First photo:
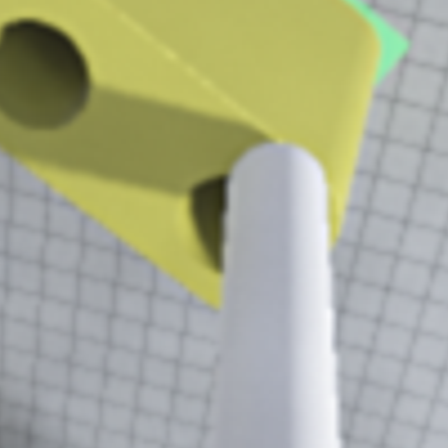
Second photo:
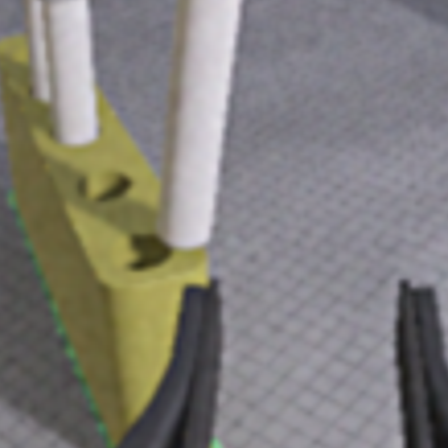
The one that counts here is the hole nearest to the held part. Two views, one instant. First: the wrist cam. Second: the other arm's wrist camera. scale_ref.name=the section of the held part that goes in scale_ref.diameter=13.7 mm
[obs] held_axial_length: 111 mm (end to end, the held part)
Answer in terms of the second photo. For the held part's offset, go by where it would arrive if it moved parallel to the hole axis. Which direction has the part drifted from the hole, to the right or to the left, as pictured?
It has drifted to the right.

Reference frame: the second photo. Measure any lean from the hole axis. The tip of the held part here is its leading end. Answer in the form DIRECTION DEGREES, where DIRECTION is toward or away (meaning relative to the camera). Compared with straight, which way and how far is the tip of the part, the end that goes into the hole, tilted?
away 4

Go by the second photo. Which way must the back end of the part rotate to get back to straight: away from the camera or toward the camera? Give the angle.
Away from the camera, 4°

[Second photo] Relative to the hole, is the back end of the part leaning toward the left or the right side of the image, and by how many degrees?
Toward the right side, 6 degrees

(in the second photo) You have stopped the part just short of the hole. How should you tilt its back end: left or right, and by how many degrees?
Left, 6°

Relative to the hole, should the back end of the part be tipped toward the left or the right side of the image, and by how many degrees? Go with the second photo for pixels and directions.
Toward the left side, 6 degrees

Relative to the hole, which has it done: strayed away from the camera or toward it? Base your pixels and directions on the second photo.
away

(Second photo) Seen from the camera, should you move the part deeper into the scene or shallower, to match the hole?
Shallower
